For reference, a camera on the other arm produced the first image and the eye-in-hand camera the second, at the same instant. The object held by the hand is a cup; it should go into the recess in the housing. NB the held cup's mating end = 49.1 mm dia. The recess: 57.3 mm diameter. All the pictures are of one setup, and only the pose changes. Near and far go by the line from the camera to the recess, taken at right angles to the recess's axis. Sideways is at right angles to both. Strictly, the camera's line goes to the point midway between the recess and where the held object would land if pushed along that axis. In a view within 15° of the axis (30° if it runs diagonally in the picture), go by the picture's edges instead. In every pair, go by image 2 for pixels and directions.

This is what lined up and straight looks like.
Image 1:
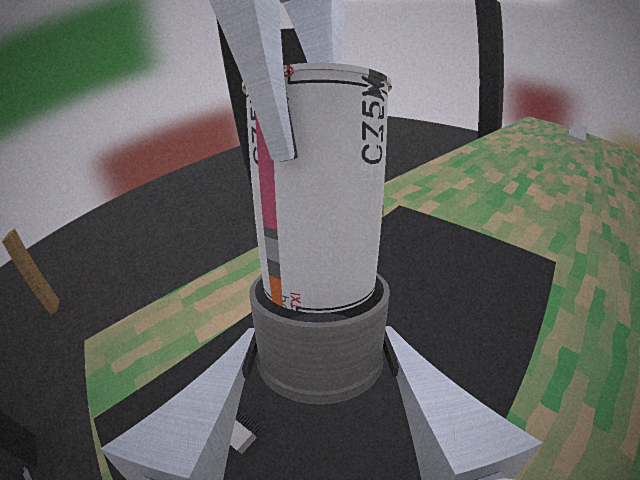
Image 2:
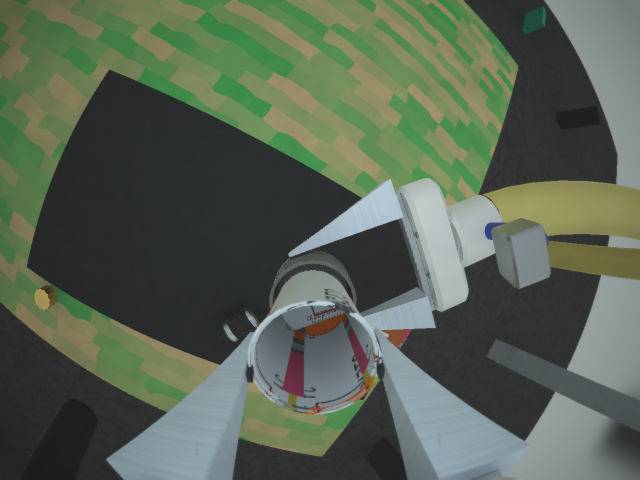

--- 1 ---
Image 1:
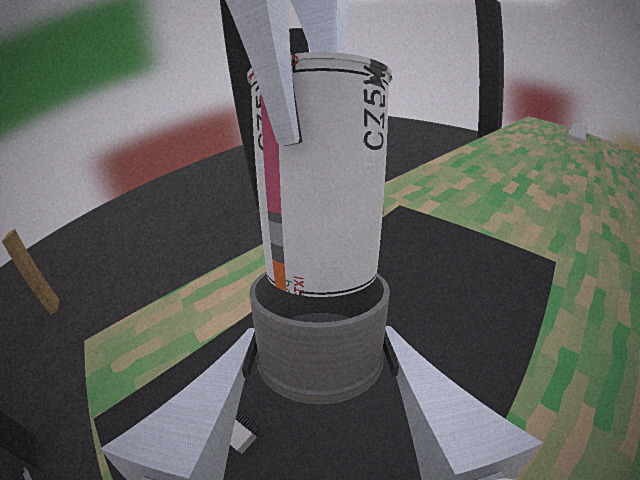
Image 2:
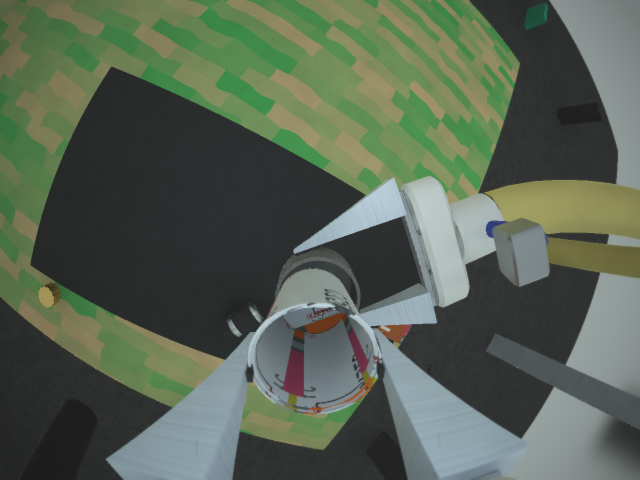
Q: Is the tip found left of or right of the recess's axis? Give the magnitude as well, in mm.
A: Left, 4 mm
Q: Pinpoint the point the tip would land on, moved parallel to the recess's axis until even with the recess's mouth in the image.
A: (312, 299)
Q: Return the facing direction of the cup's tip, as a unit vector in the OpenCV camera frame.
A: [-0.03, -0.11, 0.99]

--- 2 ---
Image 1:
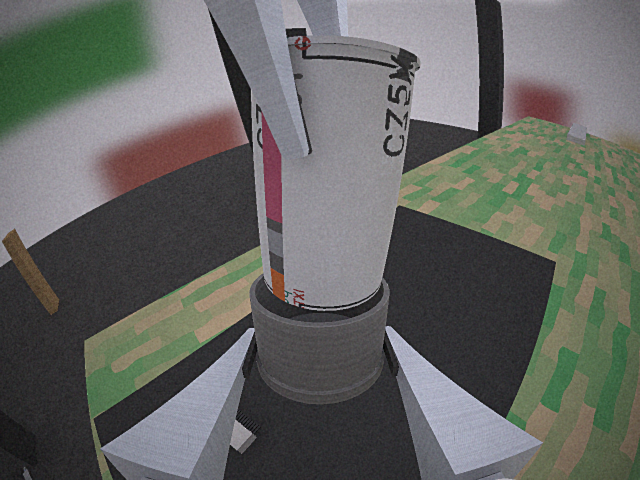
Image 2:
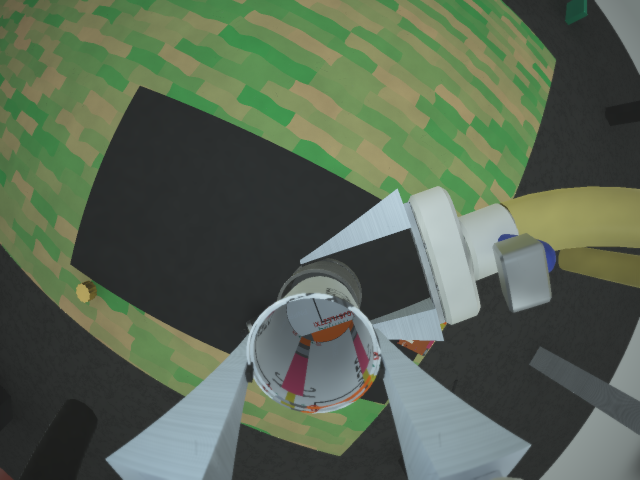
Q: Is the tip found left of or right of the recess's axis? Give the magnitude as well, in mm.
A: Right, 2 mm
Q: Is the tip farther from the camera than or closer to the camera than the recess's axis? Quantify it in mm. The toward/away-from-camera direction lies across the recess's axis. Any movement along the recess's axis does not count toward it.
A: Closer, 4 mm
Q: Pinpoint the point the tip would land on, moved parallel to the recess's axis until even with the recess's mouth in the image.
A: (321, 306)
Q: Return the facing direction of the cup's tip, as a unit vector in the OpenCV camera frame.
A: [0.04, 0.00, 1.00]
